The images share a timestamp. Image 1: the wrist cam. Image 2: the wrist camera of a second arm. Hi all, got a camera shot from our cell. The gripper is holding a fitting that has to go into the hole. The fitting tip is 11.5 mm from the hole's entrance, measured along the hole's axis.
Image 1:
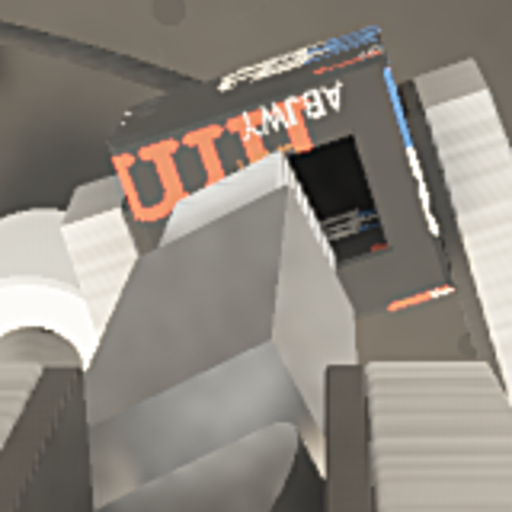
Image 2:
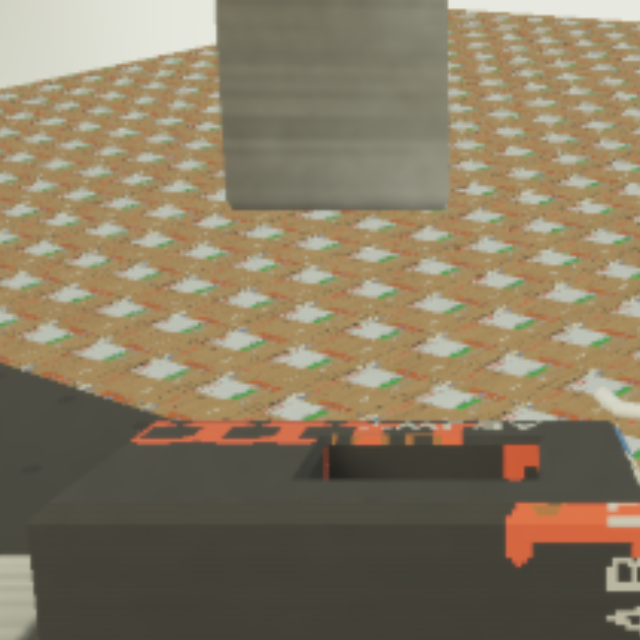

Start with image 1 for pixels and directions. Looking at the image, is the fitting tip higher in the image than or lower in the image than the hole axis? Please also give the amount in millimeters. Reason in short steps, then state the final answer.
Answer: Tip at (256, 226), hole at (314, 210)
Gap along the axis ≈ 11.5 mm
Pushed straight in, it lands at (260, 197)
Its miss has a component of 13.1 px up in the image
Scale that way ≈ 10.64 px/mm
Offset = 13.1 / 10.64 = 1.2 mm
=> higher, 1.2 mm
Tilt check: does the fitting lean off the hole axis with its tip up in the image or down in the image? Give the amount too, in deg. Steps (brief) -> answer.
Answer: Tip at (256, 226)
50 mm back along its center line: (220, 425)
If it were straight, that would be at (223, 434)
The difference has a component of 8.6 px up in the image
At about 16.28 px/mm, that's 8.6 / 16.28 = 0.5 mm
Its tail end leans asin(0.5 / 50) = 1° that way, so its tip points down in the image
=> down, 1°
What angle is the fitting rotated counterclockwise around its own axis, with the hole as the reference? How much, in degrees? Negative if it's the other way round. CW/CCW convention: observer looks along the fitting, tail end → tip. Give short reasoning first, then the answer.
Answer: Across its tip, its midline runs from (207, 250) to (305, 202)
Matched to the hole, that would run from (204, 243) to (308, 210)
So it's rolled about 9° counterclockwise
=> 9
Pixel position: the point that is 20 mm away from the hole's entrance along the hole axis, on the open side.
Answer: (313, 265)
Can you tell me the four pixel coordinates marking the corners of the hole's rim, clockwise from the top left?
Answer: (239, 171), (353, 134), (388, 247), (278, 282)
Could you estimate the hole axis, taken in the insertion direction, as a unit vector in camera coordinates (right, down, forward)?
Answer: [-0.03, -0.41, 0.91]
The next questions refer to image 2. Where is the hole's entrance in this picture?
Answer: (428, 456)
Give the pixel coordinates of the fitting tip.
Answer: (334, 208)
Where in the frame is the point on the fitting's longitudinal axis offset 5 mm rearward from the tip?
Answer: (330, 96)
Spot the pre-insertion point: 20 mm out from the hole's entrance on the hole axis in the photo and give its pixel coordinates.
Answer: (420, 7)
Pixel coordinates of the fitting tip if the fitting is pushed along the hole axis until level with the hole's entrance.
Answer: (343, 446)
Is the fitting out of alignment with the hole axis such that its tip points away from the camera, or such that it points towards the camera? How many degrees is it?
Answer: towards, 1°
